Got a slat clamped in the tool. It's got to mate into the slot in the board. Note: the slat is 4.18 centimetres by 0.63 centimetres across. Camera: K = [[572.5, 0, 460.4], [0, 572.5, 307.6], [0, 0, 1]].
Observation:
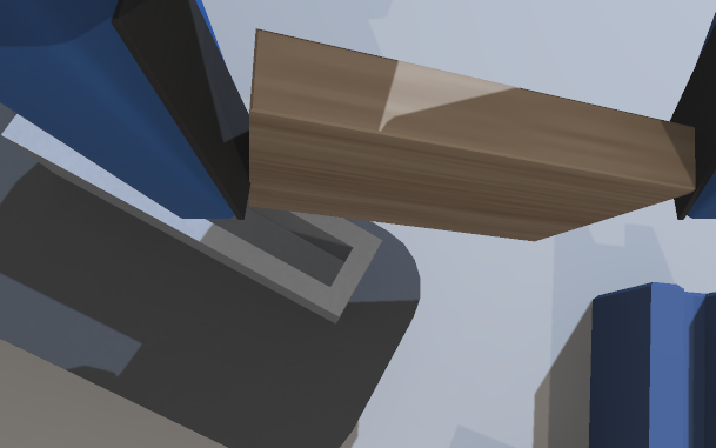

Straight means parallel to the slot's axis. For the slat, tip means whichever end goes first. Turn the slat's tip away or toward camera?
toward
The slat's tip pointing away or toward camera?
away
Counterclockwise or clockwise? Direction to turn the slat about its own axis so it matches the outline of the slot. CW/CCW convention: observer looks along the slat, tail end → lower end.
Clockwise
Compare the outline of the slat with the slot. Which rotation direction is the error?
Counterclockwise
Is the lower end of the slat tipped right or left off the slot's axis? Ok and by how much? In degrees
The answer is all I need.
Left, 6 degrees
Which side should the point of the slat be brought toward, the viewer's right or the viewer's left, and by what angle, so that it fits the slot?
The viewer's right, 6°
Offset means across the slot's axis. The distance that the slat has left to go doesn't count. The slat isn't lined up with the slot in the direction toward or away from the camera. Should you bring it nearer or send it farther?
Farther
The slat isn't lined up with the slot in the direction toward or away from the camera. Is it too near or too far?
Too near
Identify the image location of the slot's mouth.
(204, 191)
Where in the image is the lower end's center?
(405, 203)
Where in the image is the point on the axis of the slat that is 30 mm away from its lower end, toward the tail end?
(486, 138)
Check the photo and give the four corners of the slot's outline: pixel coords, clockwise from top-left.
(69, 87), (353, 247), (330, 287), (39, 128)
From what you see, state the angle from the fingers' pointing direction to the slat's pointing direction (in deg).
30 degrees
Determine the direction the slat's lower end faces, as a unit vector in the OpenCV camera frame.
[-0.35, 0.04, 0.94]
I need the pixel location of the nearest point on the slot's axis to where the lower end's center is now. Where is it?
(200, 185)
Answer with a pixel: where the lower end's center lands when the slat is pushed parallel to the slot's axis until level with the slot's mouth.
(402, 208)
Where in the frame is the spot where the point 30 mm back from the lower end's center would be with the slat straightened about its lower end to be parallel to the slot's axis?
(452, 116)
